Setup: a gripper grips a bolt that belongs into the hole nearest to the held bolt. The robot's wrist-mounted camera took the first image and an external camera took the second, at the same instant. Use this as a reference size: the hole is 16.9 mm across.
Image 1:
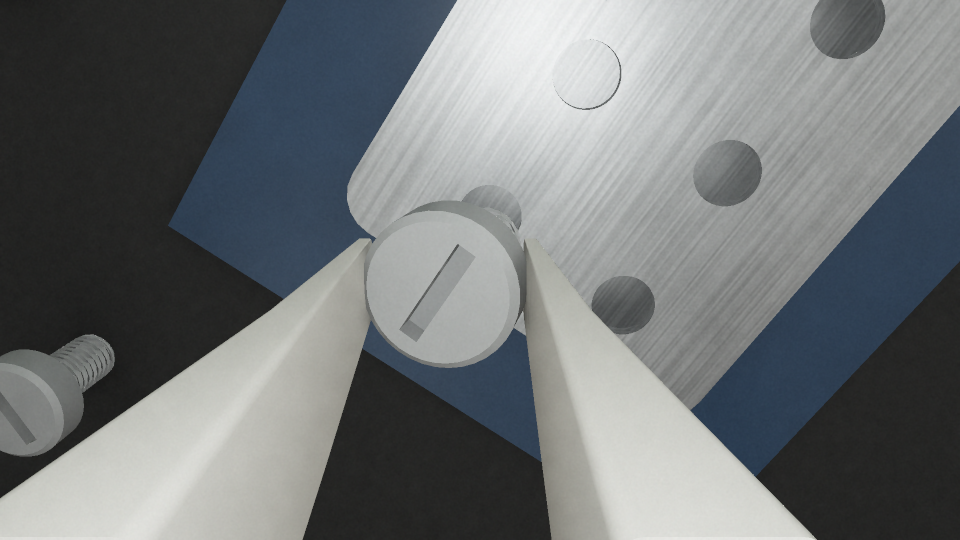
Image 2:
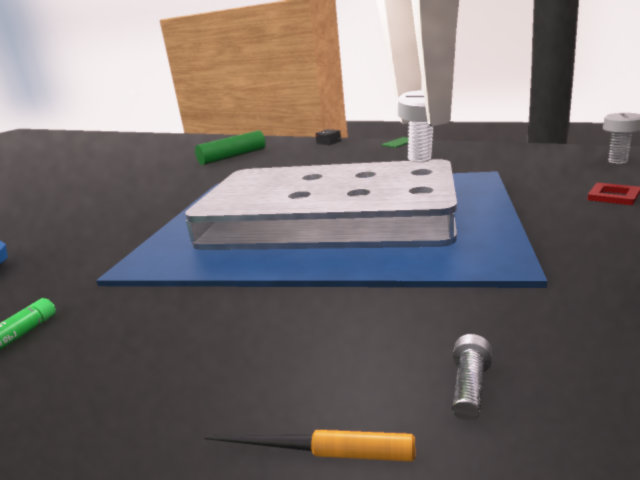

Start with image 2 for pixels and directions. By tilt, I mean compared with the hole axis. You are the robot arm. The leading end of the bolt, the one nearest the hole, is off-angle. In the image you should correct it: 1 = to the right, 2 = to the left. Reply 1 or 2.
1
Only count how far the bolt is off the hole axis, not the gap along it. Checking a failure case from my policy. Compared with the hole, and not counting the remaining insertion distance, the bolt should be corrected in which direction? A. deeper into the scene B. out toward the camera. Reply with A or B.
B
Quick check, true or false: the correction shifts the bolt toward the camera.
True
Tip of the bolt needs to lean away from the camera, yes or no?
No
